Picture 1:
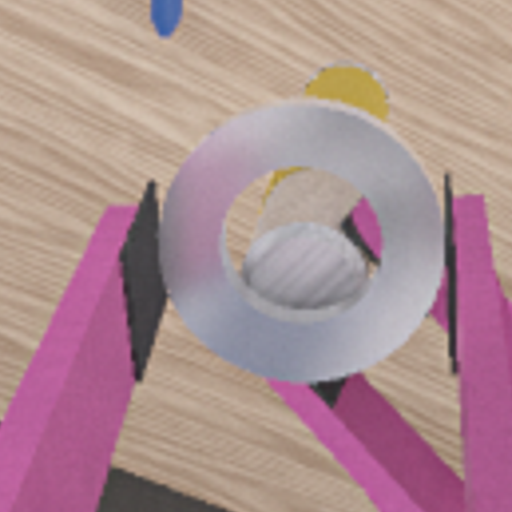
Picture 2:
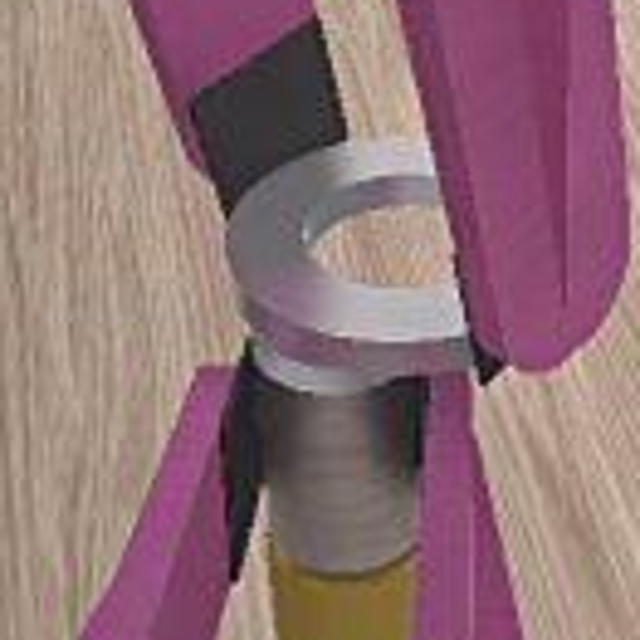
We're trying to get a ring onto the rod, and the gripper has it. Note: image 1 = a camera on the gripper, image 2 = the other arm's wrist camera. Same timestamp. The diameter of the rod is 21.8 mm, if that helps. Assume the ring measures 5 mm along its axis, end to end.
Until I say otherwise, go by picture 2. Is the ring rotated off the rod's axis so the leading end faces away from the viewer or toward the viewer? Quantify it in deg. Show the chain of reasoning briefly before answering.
Leading end at (406, 261)
10 mm back along its center line: (404, 195)
If it were straight, that would be at (404, 195)
The difference has a component of 0.4 px away from the viewer
At about 4.46 px/mm, that's 0.4 / 4.46 = 0.1 mm
Its tail end leans asin(0.1 / 10) = 1° that way, so its leading end points toward the viewer
Answer: 1° toward

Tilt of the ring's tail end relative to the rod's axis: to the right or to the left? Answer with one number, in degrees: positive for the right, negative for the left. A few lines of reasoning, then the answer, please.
Leading end at (406, 261)
10 mm back along its center line: (404, 195)
If it were straight, that would be at (404, 195)
The difference has a component of 0.4 px to the right
At about 8.06 px/mm, that's 0.4 / 8.06 = 0.0 mm
Its tail end leans asin(0.0 / 10) = 0° that way
Answer: 0

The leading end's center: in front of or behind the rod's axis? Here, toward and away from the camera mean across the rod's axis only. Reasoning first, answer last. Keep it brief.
Picture 2: leading end at (406, 261), rod at (337, 322)
Picture 1: leading end at (304, 234), rod at (302, 289)
Let g be the gap along the axis, d the offset away from picture 2's camera, and s the offset to the right in picture 2
s ≈ 9.0 mm
In picture 2 it looks 7.0 mm out along the axis: 0.79 g + 0.62 d - 0.02 s = 7.0
In picture 1 it looks -1.7 mm across the axis (right is positive): -0.9 d + 0.44 s = -1.7
Solving: g = 4.2 mm, d = 6.3 mm
Answer: Behind
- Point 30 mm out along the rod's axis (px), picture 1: (282, 375)
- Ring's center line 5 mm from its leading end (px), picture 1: (301, 245)
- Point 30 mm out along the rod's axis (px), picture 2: (324, 114)
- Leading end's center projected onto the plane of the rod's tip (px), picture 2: (407, 287)
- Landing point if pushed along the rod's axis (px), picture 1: (306, 225)
